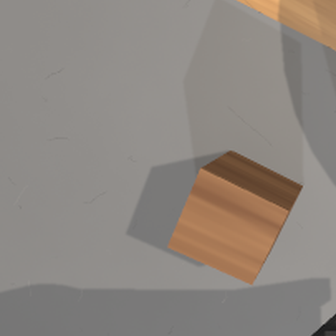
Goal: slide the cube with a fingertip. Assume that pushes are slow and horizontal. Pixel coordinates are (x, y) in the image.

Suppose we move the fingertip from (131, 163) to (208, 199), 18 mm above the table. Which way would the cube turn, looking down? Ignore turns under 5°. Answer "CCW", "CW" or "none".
none

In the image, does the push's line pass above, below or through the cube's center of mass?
Through it

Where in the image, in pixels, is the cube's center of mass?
(240, 214)

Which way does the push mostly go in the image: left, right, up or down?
right
